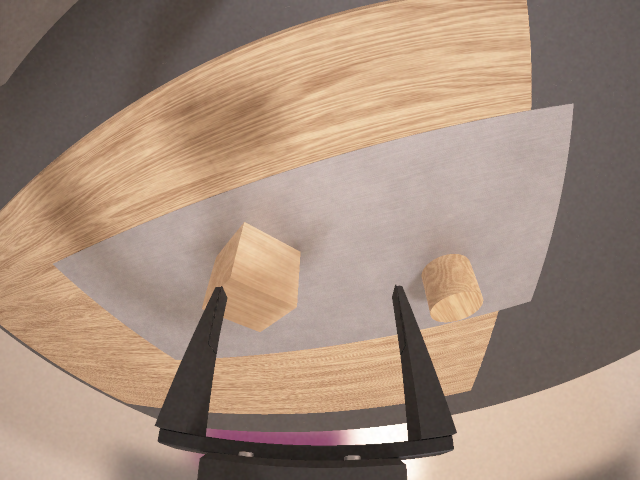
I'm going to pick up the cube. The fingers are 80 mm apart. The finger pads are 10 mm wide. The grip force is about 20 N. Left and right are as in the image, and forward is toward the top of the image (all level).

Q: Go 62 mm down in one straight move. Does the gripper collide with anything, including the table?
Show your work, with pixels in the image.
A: Path of the gripper's tip: [307, 292] to [311, 206]
Height above the table: 117 mm to 55 mm
Nothing is in the way.
Answer: No.
